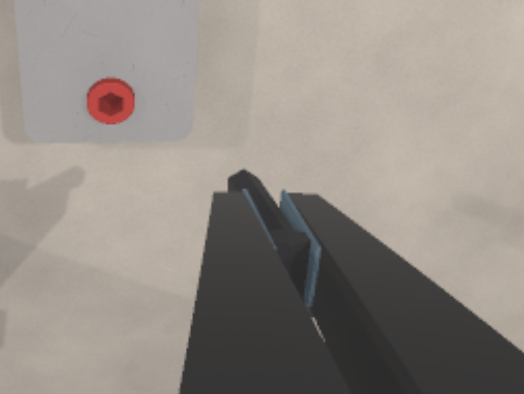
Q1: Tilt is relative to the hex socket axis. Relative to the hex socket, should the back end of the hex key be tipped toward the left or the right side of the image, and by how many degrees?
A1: Toward the left side, 3 degrees
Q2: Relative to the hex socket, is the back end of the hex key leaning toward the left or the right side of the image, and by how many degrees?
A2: Toward the right side, 3 degrees
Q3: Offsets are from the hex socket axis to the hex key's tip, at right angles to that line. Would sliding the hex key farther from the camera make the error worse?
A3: No
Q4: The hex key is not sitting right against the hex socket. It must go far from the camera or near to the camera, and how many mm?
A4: Far from the camera, by 5.5 mm.
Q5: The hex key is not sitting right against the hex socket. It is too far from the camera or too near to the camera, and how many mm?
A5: Too near to the camera, by 5.5 mm.
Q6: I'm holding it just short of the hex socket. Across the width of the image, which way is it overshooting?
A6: To the right.
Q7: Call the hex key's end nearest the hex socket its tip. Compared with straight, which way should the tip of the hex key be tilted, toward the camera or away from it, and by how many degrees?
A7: Toward the camera, 19°
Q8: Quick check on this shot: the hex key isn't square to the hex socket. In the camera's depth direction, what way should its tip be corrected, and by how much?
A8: Toward the camera, 19°
